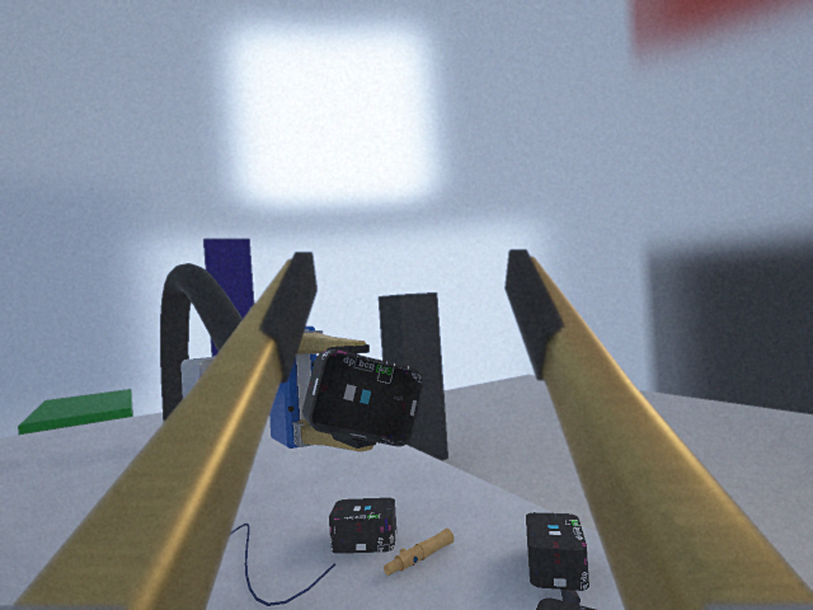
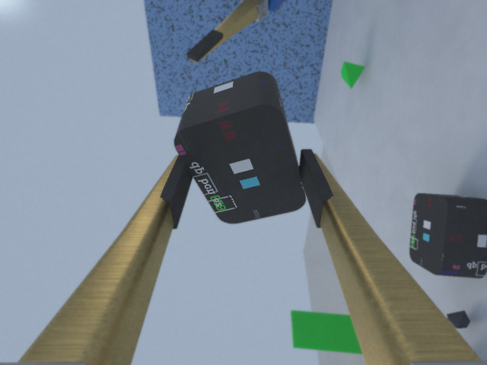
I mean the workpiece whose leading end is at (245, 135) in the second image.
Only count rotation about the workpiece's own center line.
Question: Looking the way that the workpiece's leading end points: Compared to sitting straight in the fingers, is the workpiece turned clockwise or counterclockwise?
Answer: Counterclockwise
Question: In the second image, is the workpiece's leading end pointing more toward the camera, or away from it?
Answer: Away
